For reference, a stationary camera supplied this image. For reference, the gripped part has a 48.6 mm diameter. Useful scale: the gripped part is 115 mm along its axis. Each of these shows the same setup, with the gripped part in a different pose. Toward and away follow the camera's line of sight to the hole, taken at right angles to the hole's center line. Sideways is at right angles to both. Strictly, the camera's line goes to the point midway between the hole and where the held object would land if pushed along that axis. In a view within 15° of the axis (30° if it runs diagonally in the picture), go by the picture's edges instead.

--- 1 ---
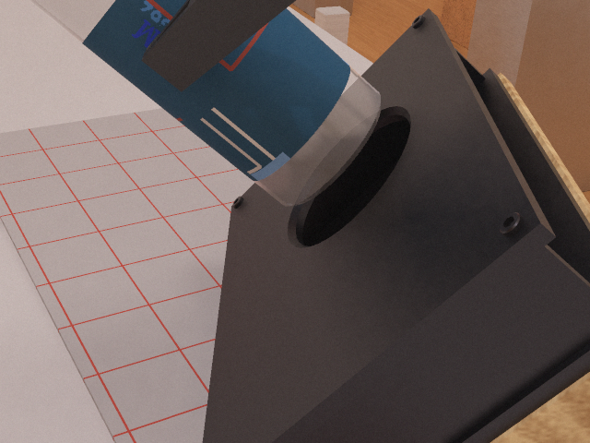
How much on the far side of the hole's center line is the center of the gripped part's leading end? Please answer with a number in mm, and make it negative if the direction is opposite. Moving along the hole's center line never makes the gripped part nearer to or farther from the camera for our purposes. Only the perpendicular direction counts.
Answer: 8
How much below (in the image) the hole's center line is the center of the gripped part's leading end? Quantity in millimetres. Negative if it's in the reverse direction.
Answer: -3
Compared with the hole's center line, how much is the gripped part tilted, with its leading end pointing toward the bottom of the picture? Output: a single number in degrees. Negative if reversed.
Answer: 0
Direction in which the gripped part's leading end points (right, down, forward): [0.74, 0.59, 0.31]
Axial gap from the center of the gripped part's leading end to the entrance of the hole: 6 mm

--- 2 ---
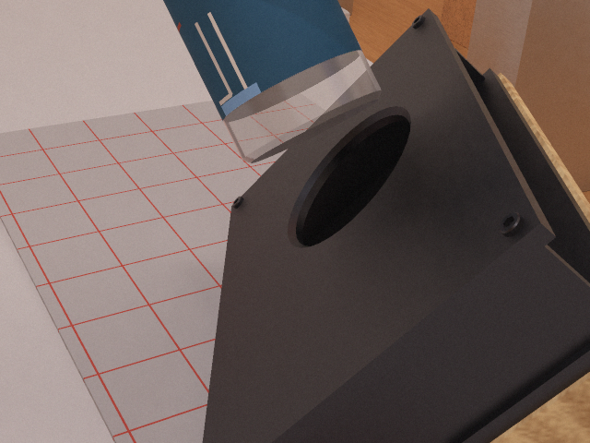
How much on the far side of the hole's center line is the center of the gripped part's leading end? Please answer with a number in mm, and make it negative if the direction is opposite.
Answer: -2
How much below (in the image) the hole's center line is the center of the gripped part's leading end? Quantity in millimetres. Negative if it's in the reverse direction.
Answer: -4
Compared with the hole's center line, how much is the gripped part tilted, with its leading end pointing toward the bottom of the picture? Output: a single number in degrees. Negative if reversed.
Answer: 24
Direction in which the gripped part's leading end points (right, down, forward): [0.44, 0.90, 0.03]
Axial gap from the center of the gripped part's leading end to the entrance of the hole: 18 mm

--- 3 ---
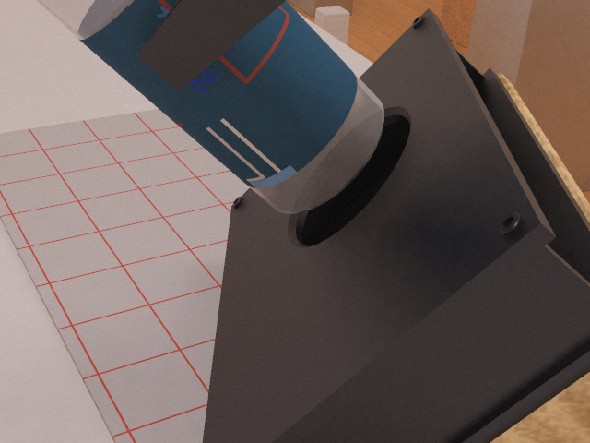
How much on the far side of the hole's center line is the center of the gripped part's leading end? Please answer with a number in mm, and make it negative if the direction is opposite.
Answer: 3
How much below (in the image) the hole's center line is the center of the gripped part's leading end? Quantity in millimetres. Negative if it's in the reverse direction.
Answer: -1
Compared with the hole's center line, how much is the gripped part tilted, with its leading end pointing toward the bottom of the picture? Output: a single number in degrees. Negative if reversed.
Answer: 3
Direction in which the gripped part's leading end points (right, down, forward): [0.66, 0.57, 0.48]
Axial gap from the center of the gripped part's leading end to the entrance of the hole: 8 mm

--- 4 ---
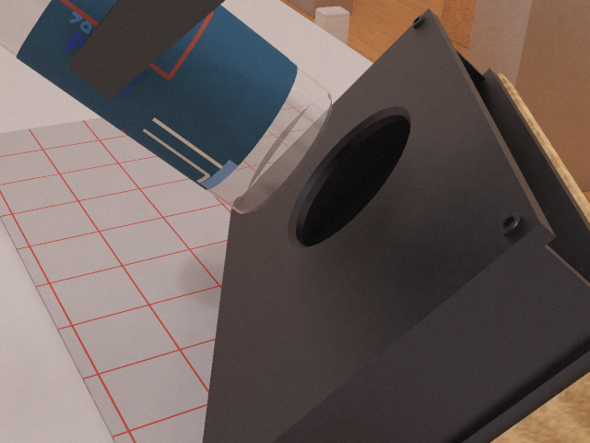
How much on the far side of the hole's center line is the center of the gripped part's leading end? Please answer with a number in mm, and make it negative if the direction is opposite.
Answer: 3
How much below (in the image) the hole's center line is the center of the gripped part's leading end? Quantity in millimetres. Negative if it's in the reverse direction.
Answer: 7
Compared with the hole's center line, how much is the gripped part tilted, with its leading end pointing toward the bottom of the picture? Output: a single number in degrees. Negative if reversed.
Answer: -3
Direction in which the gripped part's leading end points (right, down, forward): [0.77, 0.55, 0.32]
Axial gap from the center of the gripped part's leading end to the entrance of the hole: 19 mm

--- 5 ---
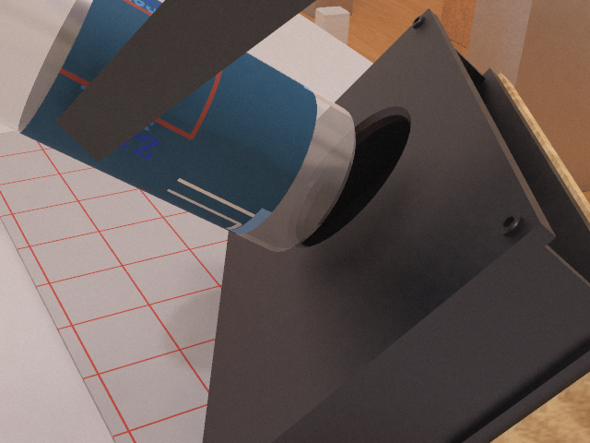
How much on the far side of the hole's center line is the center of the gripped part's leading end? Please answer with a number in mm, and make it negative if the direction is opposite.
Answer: -11
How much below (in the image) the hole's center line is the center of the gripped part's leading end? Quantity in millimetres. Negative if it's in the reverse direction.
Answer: 9
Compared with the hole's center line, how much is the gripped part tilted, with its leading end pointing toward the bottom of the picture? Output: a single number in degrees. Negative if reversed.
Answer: -10
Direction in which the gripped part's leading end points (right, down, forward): [0.81, 0.40, 0.42]
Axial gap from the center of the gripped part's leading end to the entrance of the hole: 12 mm

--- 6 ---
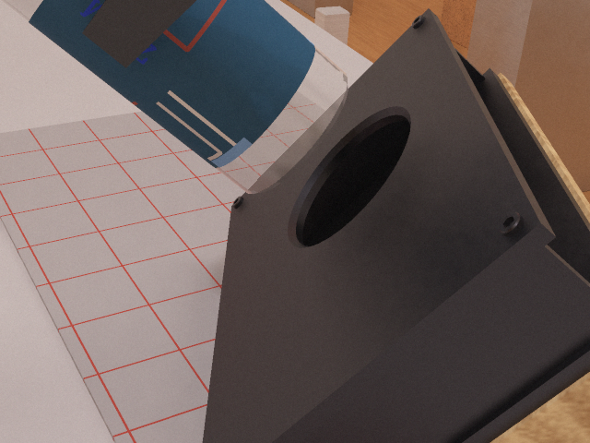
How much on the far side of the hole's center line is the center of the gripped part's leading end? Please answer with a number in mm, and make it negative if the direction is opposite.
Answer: 0
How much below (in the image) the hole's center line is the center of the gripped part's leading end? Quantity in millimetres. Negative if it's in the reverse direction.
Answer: 0
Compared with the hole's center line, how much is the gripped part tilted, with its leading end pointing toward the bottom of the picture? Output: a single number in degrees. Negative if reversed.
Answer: 0
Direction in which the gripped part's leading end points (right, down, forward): [0.74, 0.58, 0.34]
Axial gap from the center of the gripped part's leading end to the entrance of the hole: 21 mm

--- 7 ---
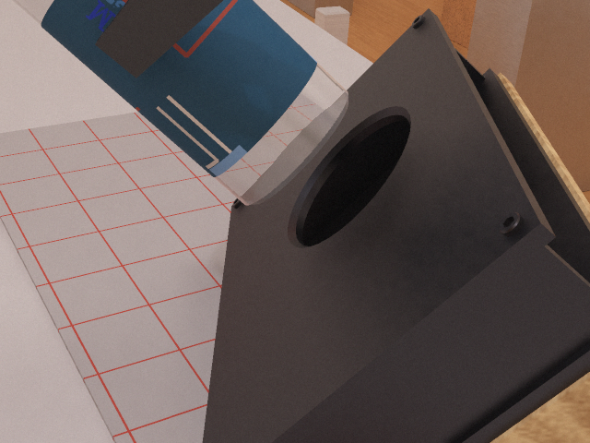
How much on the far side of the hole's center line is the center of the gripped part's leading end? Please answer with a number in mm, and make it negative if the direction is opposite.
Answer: 2
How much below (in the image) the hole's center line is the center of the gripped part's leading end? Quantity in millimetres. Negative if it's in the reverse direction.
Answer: 4
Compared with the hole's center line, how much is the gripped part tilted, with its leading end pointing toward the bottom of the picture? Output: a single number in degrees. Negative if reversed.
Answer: 3
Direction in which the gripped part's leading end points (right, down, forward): [0.73, 0.64, 0.25]
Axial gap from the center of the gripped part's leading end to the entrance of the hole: 17 mm

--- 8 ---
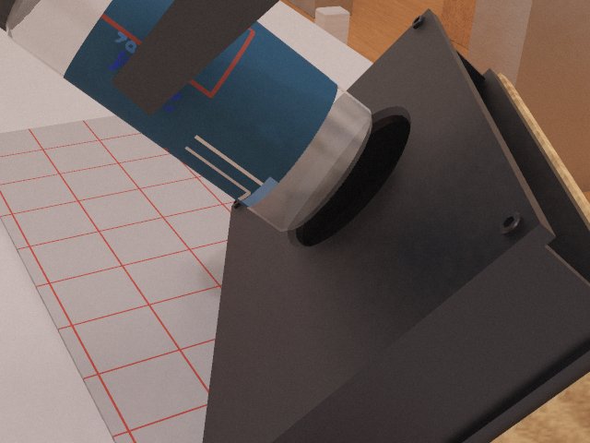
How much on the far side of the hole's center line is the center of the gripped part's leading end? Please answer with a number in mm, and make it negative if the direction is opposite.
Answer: 0
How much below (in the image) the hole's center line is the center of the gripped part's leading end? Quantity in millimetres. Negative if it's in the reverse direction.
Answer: 3
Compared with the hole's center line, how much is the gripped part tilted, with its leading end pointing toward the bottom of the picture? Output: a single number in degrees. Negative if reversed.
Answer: -3
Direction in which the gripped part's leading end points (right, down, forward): [0.79, 0.56, 0.25]
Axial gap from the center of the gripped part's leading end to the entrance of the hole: 6 mm
